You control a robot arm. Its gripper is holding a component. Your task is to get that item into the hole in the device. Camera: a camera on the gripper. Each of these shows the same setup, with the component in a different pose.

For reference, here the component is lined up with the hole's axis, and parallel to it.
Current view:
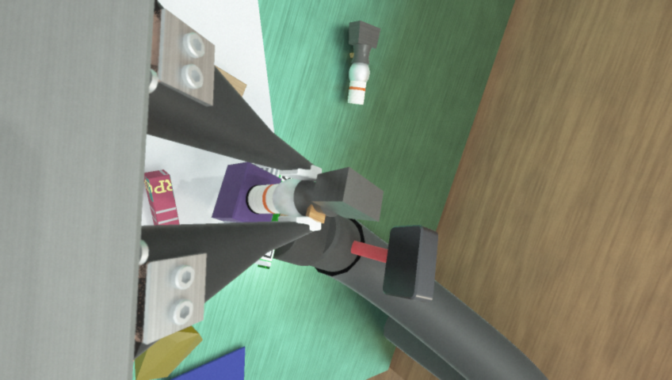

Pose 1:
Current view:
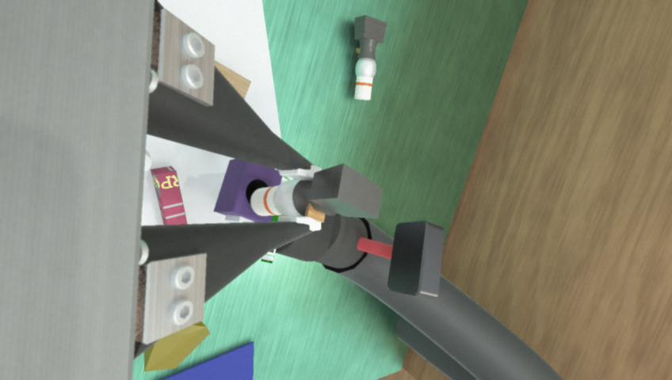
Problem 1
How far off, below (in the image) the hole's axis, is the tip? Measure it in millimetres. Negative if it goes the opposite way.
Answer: 6.0
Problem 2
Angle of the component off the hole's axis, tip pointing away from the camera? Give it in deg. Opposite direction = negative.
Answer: 0
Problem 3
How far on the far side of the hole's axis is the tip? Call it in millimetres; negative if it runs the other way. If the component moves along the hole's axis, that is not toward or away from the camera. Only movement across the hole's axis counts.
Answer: 0.9
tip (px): (261, 202)
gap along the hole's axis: 2.5 mm

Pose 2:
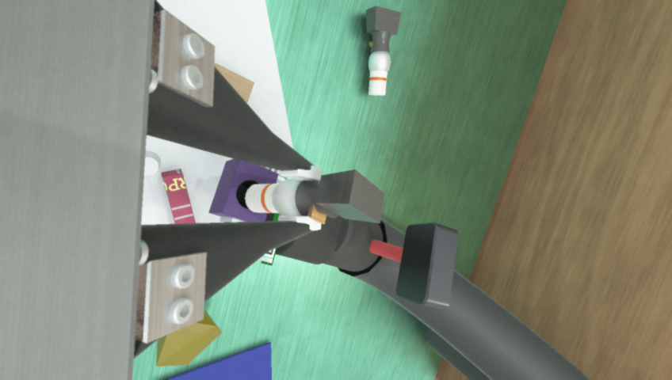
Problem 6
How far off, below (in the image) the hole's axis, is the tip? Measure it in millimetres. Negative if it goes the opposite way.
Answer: 2.8
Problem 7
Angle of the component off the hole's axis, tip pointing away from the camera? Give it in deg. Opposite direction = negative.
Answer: -15
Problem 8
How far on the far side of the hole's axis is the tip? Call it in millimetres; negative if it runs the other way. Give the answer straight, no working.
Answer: 1.7
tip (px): (256, 198)
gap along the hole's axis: 4.6 mm

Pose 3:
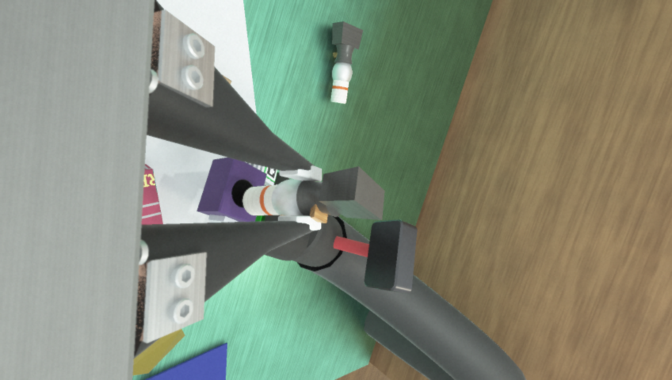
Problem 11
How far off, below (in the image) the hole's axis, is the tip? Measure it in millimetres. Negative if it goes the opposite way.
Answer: 5.3
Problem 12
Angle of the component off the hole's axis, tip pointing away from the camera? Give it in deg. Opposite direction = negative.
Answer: -4
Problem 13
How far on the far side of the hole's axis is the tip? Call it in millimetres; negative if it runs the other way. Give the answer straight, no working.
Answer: -2.9
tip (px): (253, 201)
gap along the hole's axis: 13.2 mm

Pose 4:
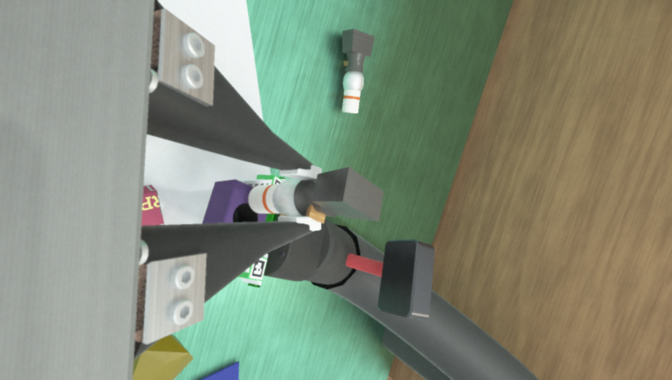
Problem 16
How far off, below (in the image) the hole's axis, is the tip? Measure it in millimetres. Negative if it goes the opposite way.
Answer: -12.2
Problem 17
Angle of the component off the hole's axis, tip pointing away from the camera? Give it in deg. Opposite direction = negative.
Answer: 0
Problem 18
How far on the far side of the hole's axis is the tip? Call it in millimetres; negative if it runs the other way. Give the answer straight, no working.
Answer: 9.2
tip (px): (259, 199)
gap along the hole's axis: 2.2 mm

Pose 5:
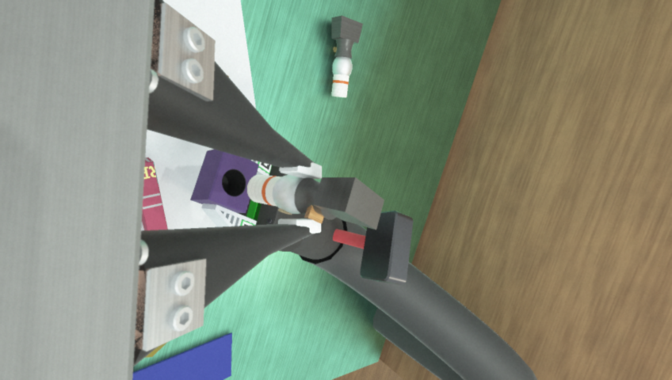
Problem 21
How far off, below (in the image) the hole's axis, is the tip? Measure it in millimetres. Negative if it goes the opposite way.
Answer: 5.0
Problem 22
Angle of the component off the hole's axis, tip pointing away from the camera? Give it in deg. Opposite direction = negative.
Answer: -1
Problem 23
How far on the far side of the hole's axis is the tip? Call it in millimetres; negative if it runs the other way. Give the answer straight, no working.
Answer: 1.8
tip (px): (258, 188)
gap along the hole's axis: 23.7 mm

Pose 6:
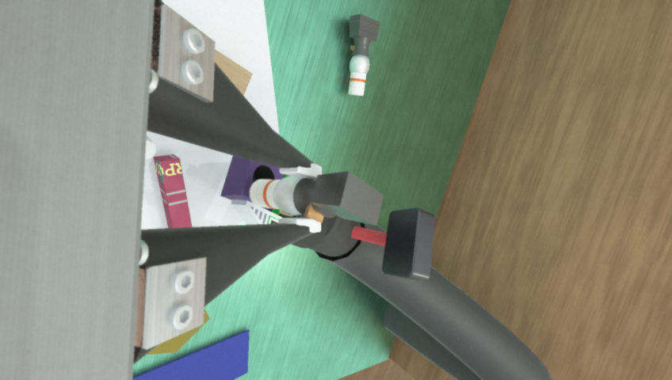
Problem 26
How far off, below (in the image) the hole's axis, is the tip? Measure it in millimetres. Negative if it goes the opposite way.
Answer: 9.7
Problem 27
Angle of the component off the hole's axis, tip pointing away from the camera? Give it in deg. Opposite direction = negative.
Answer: 2
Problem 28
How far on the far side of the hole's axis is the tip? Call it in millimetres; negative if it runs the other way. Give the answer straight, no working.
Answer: -10.6
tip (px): (260, 193)
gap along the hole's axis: 8.1 mm
